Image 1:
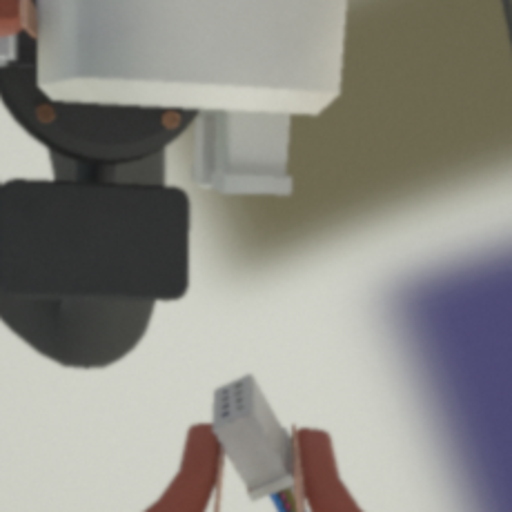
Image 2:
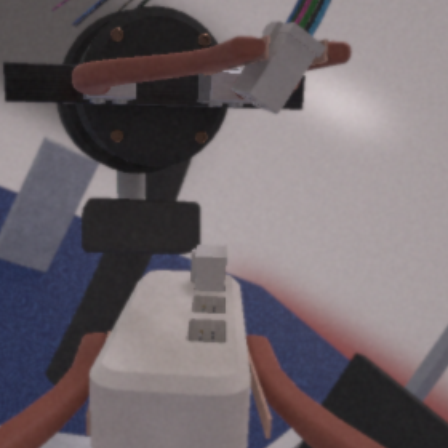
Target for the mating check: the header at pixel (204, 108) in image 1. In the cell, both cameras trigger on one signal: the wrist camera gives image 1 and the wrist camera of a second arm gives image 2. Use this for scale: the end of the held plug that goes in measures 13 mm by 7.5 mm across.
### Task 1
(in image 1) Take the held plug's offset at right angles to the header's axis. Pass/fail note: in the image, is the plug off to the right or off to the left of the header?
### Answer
Off to the right
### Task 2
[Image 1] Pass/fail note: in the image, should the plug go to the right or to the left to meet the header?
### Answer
To the left
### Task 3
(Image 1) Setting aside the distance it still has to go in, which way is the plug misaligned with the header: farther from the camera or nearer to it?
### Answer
Farther
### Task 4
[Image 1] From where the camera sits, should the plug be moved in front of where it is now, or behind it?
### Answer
in front
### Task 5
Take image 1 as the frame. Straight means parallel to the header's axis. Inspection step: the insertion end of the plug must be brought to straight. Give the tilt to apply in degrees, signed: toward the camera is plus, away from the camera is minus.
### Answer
-8°
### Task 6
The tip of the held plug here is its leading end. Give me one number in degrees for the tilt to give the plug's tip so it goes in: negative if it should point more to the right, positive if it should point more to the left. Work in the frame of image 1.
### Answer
-30°
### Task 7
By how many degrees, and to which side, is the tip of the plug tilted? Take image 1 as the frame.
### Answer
30° to the left
